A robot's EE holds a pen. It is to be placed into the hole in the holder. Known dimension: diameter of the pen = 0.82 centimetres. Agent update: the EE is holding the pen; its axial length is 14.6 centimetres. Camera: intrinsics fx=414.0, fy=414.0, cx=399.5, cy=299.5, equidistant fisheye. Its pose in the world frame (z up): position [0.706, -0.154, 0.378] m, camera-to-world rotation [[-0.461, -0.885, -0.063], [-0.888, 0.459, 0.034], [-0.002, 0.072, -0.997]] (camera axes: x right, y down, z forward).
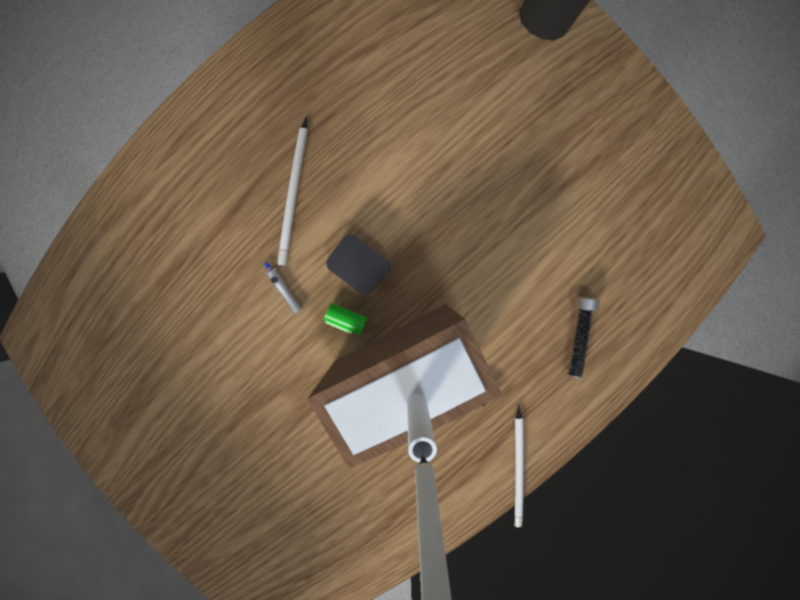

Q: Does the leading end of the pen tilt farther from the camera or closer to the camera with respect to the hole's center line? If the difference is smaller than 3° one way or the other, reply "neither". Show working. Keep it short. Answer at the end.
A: Leading end at (423, 455)
50 mm back along its center line: (428, 518)
If it were straight, that would be at (429, 513)
The difference has a component of 4.4 px farther from the camera
At about 2.2 px/mm, that's 4.4 / 2.2 = 2.0 mm
Its tail end leans asin(2.0 / 50) = 2° that way, so its leading end points closer to the camera
So: neither
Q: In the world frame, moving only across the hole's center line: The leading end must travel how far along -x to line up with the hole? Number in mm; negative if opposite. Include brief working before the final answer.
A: Move right ≈ 0.1 mm, along [-0.35, -0.94, 0.00]
Move farther from the camera ≈ -0.4 mm, along [-0.94, 0.35, 0.00]
x: 0.1 × -0.35 + -0.4 × -0.94 = 0.3 mm
So: -0.3
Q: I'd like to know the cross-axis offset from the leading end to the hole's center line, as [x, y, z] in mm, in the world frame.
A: [0.3, -0.2, 0.0]
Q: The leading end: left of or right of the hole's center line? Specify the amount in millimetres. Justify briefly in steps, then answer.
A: Leading end at (423, 455), hole at (422, 450)
Gap along the axis ≈ 5.5 mm
Pushed straight in, it lands at (422, 450)
Its miss has a component of 0.2 px left
Scale that way ≈ 2.08 px/mm
Offset = 0.2 / 2.08 = 0.1 mm
So: left, 0.1 mm
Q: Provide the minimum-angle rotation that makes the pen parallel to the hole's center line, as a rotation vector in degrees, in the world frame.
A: [1, 2, 0]
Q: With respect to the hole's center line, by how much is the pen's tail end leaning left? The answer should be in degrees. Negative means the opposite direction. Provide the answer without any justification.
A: 1
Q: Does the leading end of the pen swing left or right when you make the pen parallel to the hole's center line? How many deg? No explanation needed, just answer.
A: left, 1°
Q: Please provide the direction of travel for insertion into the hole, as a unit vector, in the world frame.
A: [0.00, 0.00, -1.00]
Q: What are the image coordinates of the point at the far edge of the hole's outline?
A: (423, 459)
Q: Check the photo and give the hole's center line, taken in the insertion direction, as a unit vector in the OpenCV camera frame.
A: [0.00, -0.07, 1.00]
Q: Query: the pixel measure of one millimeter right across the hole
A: 2.1
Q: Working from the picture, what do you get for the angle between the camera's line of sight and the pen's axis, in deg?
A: 28°
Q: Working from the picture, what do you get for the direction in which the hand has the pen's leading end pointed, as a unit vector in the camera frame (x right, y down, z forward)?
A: [0.01, -0.11, 0.99]
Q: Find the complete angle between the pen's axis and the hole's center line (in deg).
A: 2°
